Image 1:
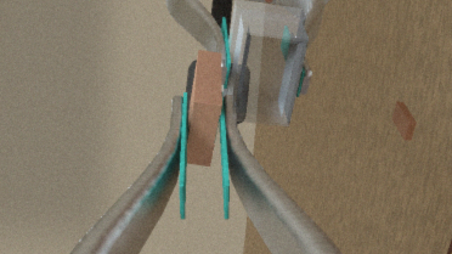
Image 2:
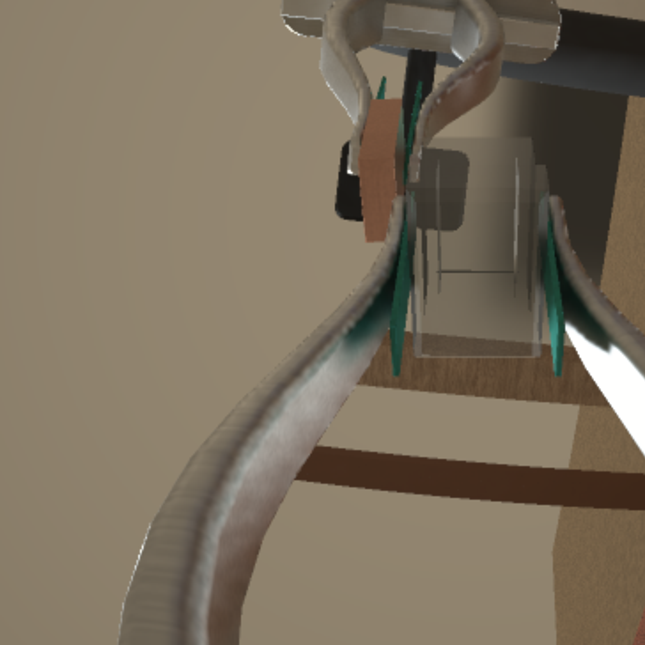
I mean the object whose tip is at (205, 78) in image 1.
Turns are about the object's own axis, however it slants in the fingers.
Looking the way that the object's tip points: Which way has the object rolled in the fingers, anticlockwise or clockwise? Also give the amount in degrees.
clockwise, 9°
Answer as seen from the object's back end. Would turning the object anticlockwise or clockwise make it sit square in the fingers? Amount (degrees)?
anticlockwise, 9°
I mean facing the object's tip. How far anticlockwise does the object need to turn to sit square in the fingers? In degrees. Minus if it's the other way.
-9
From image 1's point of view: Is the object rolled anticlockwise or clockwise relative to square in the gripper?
clockwise
